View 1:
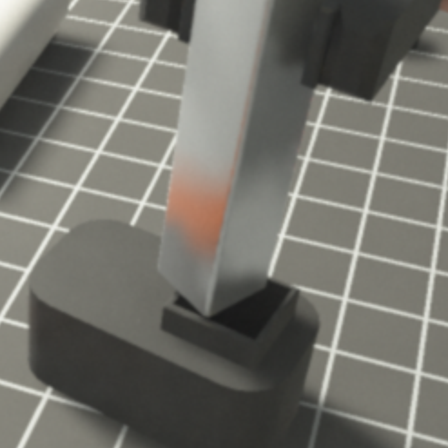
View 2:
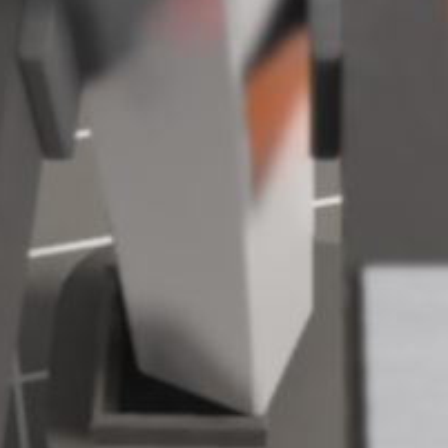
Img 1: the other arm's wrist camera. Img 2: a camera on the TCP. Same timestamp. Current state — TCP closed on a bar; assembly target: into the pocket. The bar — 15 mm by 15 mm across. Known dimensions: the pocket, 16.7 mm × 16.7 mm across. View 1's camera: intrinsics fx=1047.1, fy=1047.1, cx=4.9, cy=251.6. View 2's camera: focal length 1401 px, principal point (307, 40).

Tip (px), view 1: (211, 276)
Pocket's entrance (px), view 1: (232, 296)
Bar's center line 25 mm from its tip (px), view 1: (230, 176)
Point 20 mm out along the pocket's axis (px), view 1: (248, 212)
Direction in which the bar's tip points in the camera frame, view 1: [0.00, 0.71, 0.71]
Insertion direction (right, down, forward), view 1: [0.00, 0.77, 0.64]
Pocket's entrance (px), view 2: (183, 342)
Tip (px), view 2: (226, 334)
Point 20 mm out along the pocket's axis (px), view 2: (178, 264)
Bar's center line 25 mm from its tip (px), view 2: (214, 214)
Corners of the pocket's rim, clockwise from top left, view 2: (113, 272), (259, 275), (256, 417), (101, 414)
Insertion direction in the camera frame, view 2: [-0.05, 0.57, 0.82]
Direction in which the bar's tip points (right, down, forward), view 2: [0.00, 0.63, 0.78]
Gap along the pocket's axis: 2 mm
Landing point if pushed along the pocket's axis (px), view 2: (226, 343)
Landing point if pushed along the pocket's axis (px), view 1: (209, 286)
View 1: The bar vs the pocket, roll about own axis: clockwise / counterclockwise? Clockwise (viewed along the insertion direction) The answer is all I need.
Clockwise
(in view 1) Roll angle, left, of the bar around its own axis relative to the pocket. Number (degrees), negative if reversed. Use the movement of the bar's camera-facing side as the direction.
22.7
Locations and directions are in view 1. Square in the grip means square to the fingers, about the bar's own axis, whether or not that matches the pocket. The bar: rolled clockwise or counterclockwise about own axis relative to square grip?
Clockwise
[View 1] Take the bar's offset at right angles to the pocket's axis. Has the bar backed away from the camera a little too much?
Yes
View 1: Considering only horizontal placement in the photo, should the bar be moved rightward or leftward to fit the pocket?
It should be moved rightward.
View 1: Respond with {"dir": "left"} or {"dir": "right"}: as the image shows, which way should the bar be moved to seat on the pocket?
{"dir": "right"}
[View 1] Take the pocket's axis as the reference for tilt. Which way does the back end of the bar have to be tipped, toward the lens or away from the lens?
Away from the lens
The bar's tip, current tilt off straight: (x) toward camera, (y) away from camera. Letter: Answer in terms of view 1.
y
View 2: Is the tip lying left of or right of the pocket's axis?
Right
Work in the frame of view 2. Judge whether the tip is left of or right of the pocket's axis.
Right
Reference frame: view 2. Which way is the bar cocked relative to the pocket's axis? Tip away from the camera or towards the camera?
Towards
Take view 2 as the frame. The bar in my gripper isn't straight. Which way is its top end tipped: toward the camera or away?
Away from the camera.
